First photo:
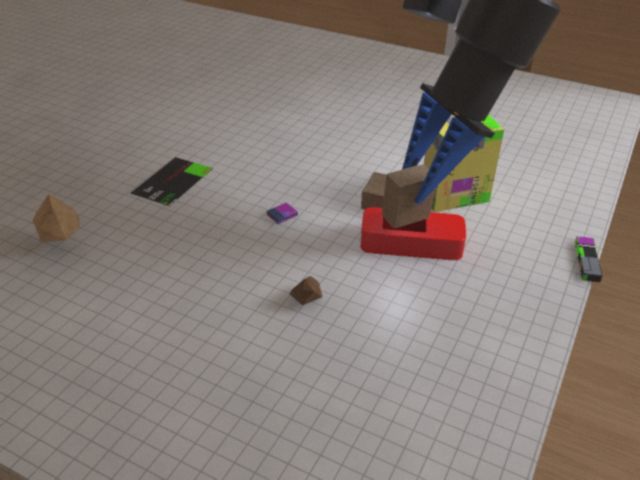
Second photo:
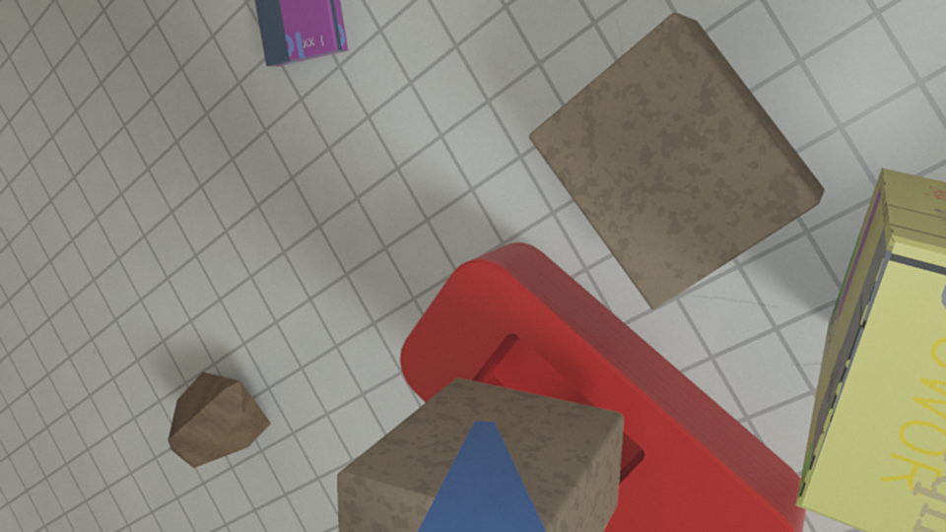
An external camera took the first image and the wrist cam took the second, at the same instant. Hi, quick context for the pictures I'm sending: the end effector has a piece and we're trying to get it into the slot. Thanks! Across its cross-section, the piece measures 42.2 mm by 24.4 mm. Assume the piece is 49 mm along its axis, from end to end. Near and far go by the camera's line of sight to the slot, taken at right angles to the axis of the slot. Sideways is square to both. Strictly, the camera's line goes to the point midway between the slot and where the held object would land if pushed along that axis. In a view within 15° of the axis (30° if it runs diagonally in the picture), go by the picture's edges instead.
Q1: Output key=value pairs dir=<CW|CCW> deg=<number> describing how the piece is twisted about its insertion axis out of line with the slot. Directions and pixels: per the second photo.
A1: dir=CCW deg=34

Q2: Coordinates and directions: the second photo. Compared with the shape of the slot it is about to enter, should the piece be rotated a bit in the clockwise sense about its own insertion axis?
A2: Yes

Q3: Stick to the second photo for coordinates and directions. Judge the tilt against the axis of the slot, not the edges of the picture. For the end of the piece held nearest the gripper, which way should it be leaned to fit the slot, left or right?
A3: left

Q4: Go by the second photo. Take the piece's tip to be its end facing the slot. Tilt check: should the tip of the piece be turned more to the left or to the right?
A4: right

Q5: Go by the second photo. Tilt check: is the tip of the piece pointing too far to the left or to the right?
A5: left
